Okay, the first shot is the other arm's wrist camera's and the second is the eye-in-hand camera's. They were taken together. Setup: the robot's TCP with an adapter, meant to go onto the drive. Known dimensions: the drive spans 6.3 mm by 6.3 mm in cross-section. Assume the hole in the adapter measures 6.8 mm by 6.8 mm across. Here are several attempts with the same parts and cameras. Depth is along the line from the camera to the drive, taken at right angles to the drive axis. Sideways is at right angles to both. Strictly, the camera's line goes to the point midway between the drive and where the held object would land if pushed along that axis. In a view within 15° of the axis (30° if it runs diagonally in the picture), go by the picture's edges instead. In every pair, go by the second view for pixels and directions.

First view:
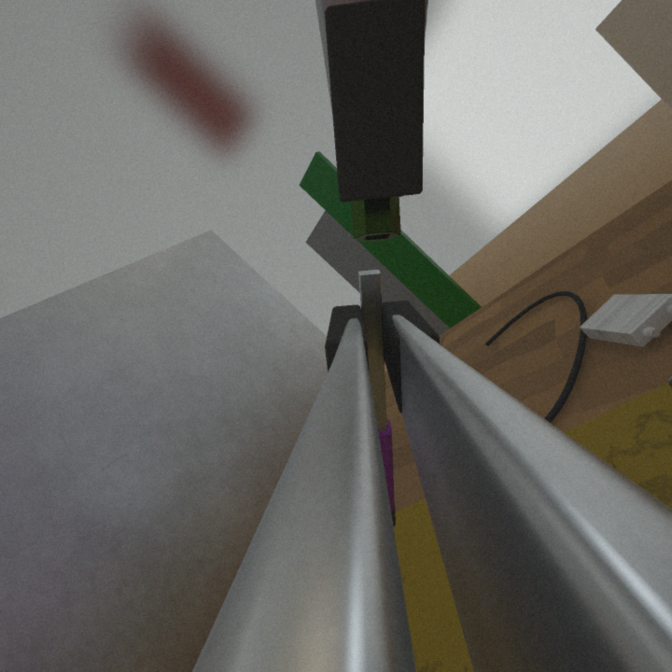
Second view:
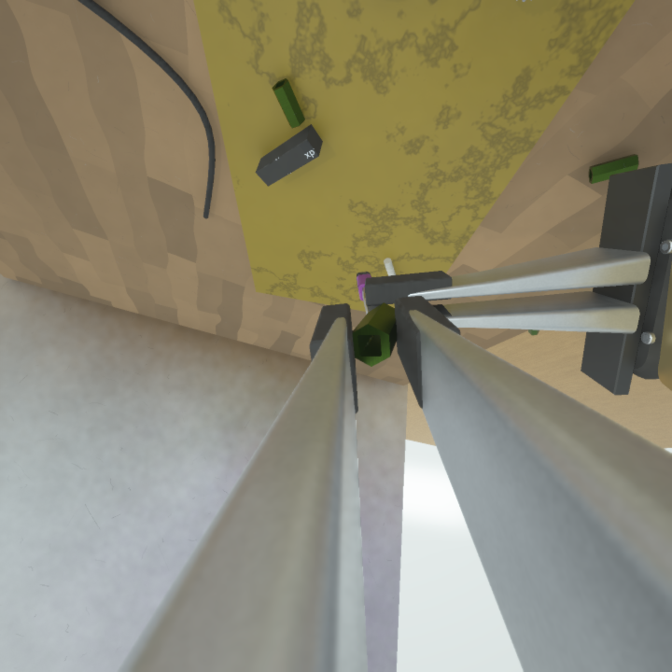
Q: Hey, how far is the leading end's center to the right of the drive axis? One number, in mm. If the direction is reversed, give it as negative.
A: 2.9
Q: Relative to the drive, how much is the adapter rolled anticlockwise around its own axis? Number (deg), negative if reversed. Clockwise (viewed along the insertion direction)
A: 0
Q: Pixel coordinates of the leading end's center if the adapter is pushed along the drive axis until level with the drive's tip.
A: (382, 313)

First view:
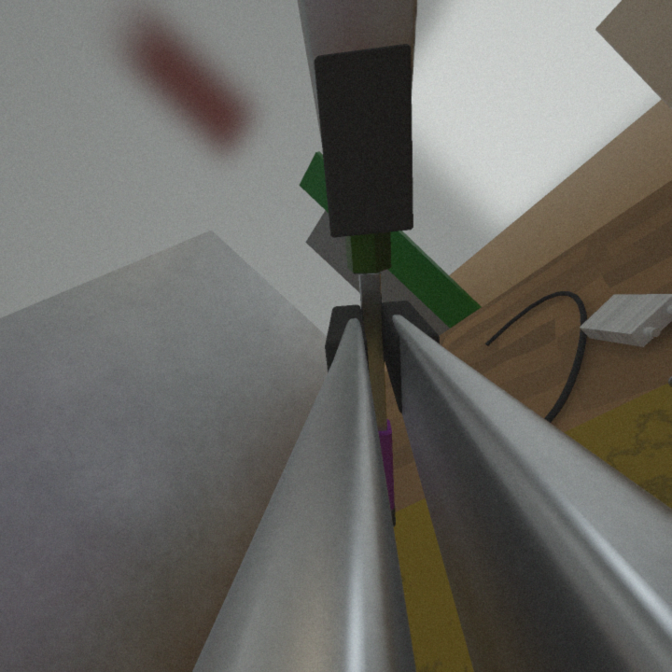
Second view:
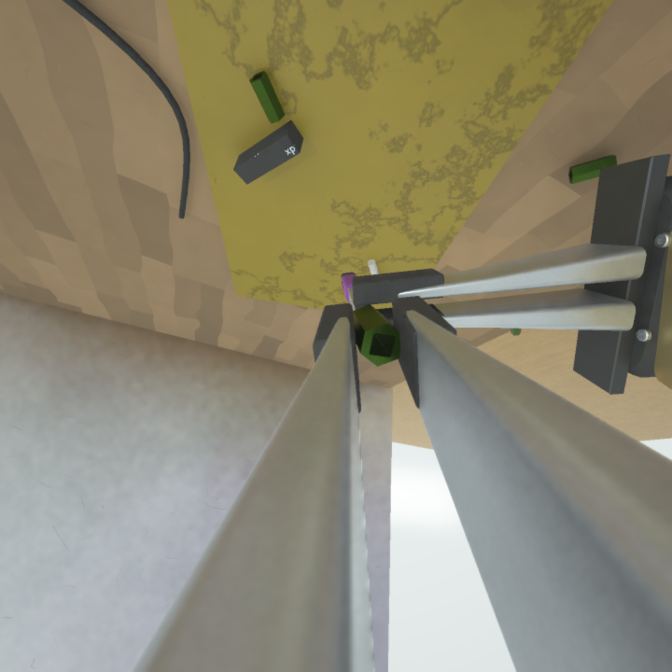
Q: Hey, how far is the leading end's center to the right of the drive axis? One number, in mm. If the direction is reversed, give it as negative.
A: 0.0
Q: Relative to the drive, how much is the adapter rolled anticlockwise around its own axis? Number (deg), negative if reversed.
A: -17
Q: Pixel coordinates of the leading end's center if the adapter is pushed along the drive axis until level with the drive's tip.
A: (365, 321)

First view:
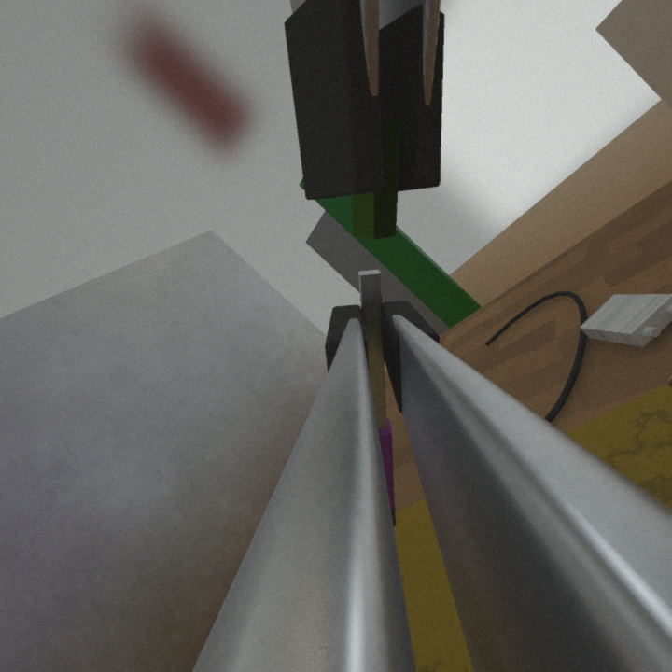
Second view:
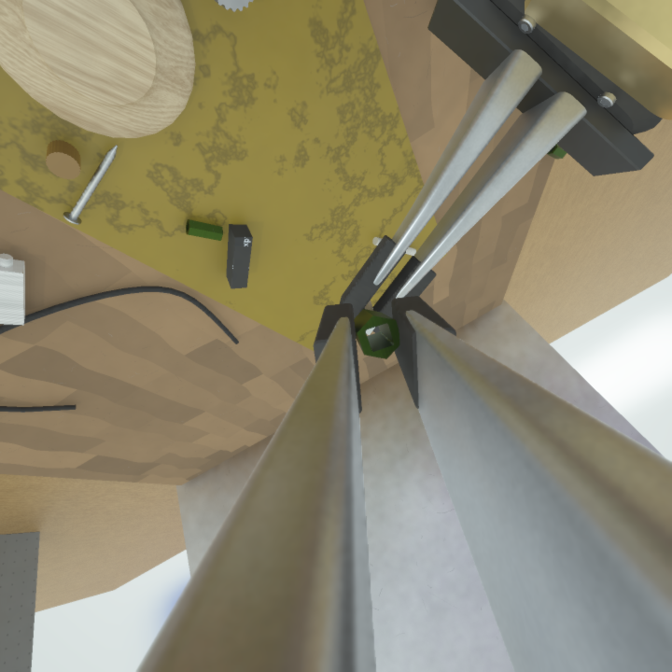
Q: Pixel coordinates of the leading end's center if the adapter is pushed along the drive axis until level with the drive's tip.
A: (366, 317)
